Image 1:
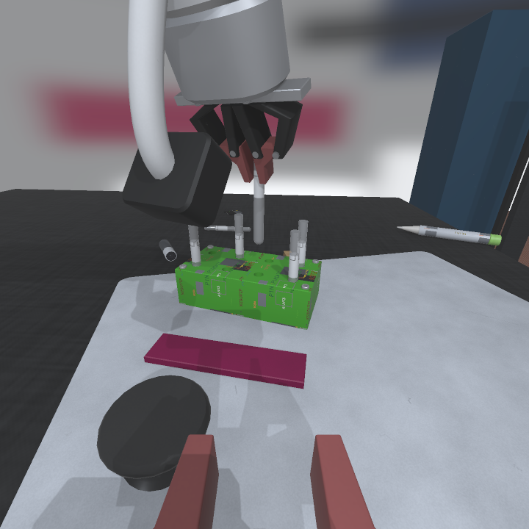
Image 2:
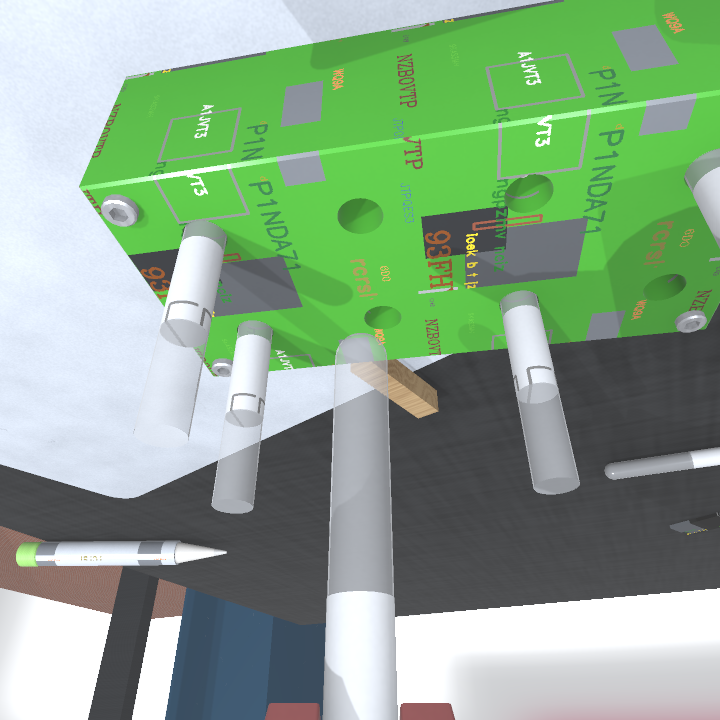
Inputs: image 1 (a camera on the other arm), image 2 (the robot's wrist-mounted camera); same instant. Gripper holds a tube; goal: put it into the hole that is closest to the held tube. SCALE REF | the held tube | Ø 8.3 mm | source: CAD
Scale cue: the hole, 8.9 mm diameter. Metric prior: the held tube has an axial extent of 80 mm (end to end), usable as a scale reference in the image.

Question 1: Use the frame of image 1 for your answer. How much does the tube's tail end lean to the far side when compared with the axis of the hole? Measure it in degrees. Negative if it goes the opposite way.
0

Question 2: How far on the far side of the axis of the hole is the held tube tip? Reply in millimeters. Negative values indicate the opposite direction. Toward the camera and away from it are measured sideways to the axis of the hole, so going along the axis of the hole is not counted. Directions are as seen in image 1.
0.2
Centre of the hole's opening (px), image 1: x=258, y=274
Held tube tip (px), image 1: x=258, y=244
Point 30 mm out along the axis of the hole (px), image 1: x=258, y=243
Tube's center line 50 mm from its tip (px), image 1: x=259, y=184
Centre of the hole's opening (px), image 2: x=360, y=216
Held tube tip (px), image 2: x=361, y=338
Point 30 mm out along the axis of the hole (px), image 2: x=360, y=342
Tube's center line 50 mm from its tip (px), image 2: x=360, y=690
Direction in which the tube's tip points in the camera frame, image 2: [0.00, -0.82, 0.57]
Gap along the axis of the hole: 29.1 mm
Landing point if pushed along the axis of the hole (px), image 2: x=361, y=217
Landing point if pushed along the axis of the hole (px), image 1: x=258, y=274
